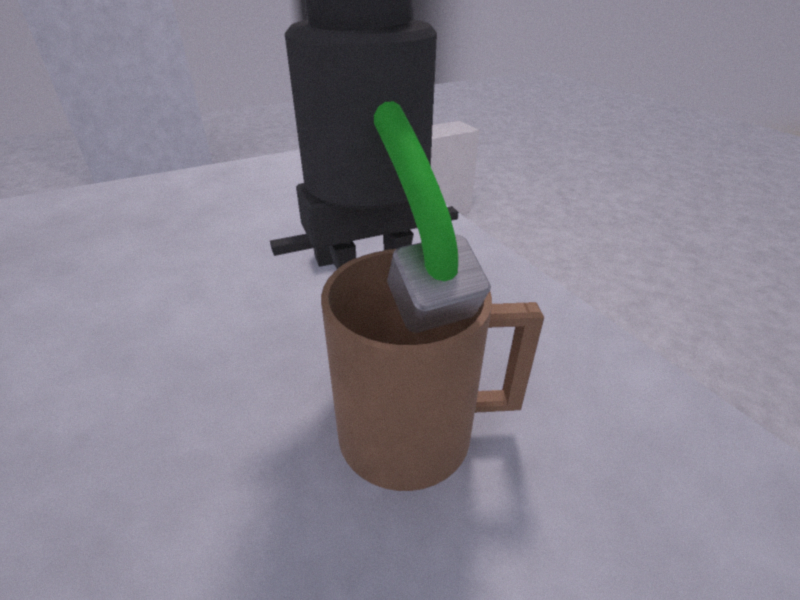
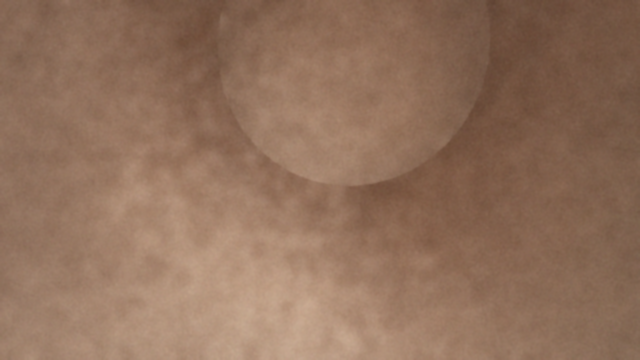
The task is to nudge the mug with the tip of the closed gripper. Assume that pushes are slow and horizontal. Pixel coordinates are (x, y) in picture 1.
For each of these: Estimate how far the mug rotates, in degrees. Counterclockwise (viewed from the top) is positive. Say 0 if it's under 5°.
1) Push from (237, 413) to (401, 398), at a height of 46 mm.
14
